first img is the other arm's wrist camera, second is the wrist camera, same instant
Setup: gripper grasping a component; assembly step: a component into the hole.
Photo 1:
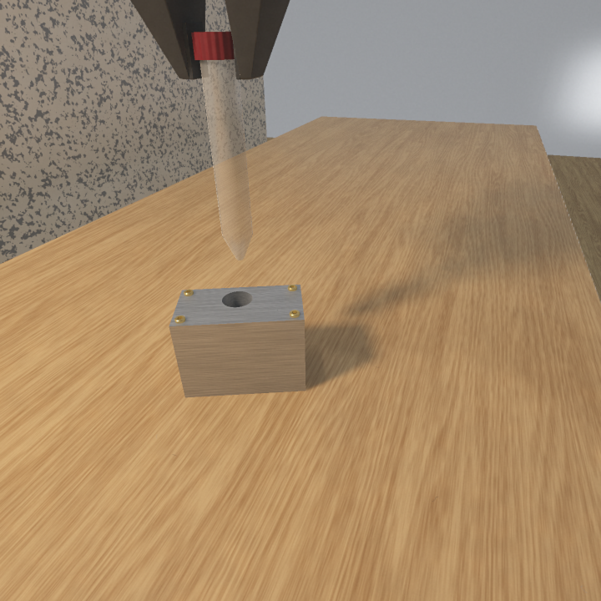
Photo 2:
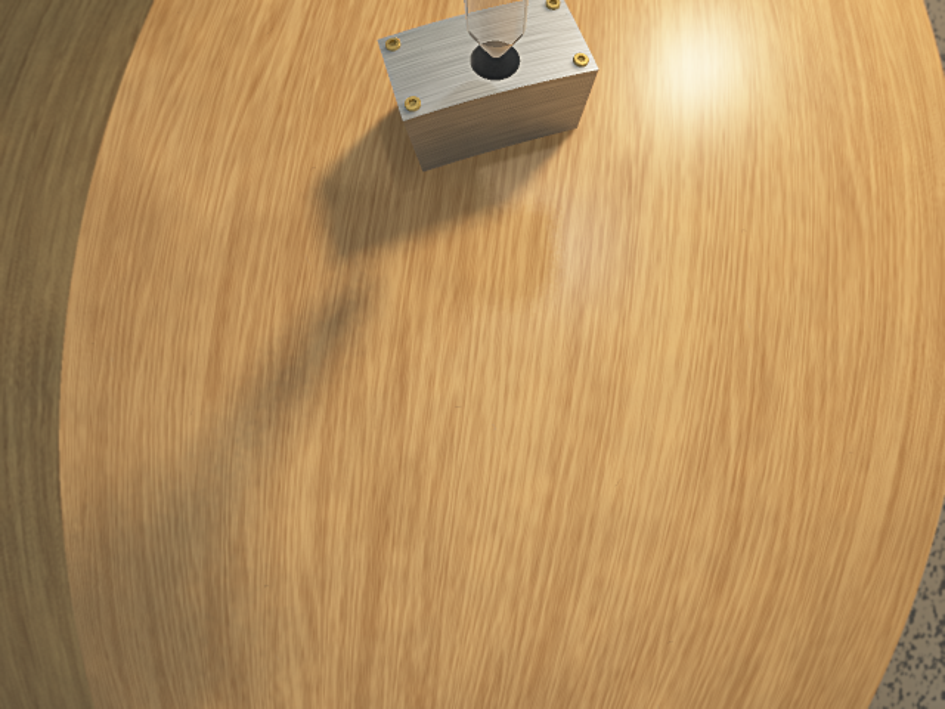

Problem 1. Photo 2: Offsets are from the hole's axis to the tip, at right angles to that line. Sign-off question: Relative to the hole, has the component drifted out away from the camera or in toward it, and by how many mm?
In toward the camera, 11.5 mm
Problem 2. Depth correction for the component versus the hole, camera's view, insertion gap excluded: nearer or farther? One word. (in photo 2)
farther
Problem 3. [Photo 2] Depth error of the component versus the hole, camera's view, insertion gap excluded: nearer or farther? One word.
nearer
